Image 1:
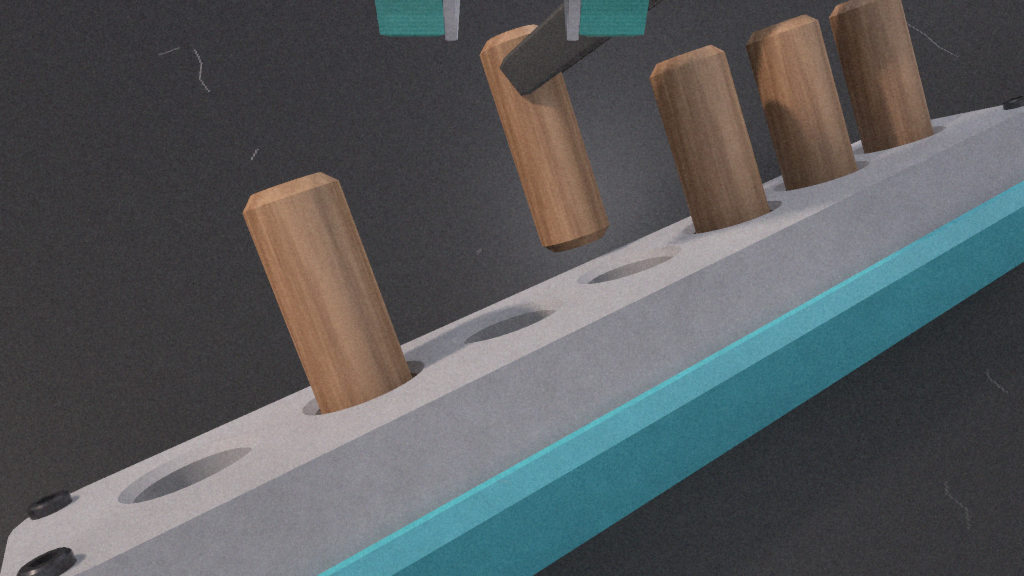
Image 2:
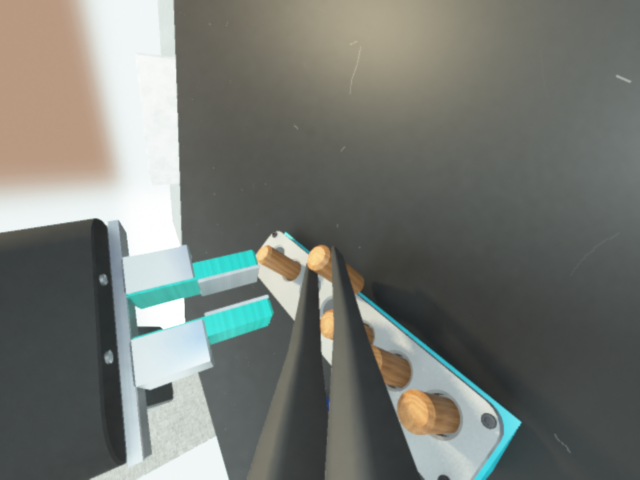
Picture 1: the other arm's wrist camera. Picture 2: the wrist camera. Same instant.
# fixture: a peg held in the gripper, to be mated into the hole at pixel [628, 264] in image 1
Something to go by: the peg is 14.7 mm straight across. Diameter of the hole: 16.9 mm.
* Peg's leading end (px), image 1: (578, 243)
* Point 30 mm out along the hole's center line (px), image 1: (577, 105)
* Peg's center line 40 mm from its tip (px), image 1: (518, 56)
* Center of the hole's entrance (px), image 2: (332, 309)
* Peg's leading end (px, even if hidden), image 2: (354, 284)
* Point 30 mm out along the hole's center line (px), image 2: (304, 295)
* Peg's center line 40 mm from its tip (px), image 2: (321, 259)
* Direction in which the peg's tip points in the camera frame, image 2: [0.55, 0.47, 0.69]
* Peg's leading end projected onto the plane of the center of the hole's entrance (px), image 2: (357, 286)
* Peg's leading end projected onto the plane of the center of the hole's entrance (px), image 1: (583, 259)
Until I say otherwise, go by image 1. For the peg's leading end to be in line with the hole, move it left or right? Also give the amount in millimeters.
Right, 7.9 mm
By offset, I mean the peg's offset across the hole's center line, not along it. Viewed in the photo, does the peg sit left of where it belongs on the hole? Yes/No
Yes
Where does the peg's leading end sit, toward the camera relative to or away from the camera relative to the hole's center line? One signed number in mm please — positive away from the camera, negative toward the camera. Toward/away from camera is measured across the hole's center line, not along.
21.4
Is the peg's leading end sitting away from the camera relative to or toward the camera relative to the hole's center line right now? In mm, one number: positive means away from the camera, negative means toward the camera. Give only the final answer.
21.4
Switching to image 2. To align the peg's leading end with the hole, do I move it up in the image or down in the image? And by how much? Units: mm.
Down, 21.1 mm
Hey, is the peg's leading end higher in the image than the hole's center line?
Yes
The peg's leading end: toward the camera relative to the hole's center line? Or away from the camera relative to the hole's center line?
Toward
